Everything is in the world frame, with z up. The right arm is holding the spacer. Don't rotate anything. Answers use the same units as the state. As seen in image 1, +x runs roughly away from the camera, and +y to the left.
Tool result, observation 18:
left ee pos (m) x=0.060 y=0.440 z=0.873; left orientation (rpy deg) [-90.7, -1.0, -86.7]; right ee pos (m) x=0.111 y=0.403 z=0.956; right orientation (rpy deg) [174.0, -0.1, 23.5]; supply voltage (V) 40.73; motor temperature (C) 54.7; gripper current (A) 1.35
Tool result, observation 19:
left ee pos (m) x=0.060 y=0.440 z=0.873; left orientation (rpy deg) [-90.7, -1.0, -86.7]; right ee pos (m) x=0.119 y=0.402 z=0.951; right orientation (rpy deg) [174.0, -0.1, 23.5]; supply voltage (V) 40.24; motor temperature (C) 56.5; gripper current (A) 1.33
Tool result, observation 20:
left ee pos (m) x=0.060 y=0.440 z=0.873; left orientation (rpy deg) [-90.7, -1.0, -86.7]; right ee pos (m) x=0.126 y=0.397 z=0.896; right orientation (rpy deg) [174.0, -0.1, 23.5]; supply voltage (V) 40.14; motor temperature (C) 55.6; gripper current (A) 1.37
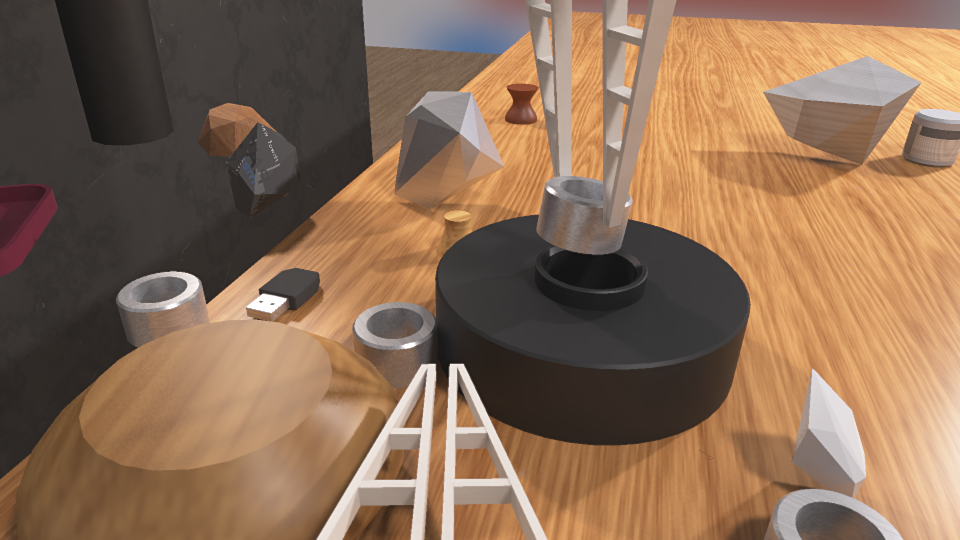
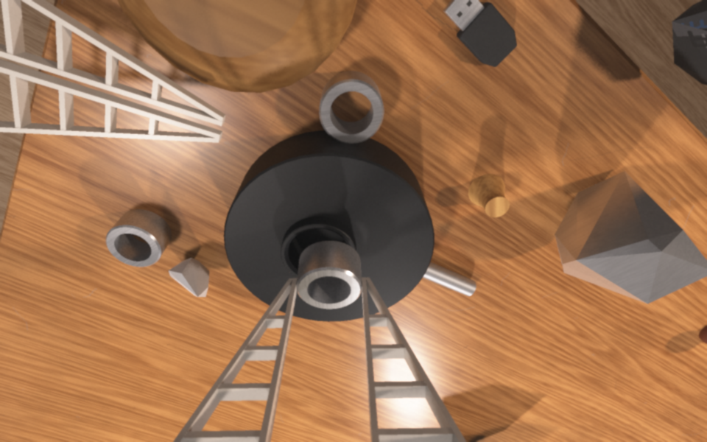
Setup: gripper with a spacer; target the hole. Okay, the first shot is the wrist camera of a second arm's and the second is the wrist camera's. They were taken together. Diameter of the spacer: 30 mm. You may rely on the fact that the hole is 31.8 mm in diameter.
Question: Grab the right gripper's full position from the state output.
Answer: x=0.126 y=0.397 z=0.896

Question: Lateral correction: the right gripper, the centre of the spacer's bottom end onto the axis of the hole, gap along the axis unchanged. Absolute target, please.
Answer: x=0.121 y=0.392 z=0.896

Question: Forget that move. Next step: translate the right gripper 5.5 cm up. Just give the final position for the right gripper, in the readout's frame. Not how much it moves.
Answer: x=0.126 y=0.397 z=0.951
